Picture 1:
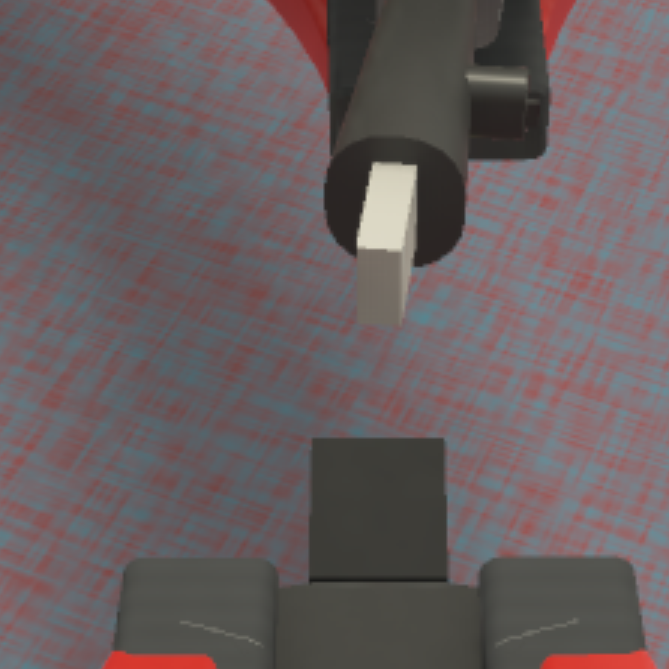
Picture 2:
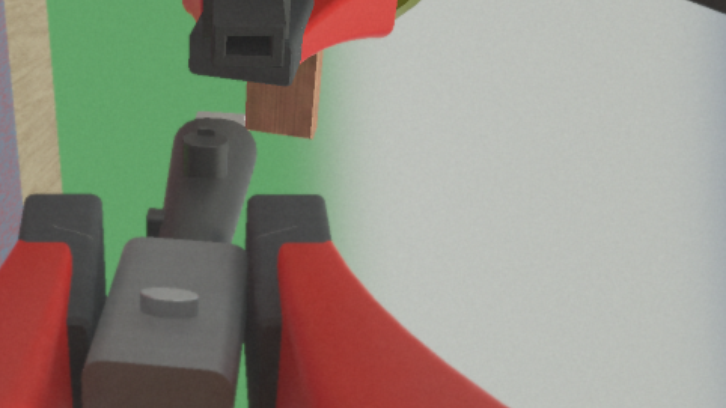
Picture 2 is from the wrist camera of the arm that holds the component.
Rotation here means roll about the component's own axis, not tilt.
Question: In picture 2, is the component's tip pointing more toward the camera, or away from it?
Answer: Away
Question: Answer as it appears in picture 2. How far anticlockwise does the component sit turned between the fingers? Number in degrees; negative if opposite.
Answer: -0.5
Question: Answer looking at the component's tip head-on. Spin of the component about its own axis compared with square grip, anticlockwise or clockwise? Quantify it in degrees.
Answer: 0.5° anticlockwise
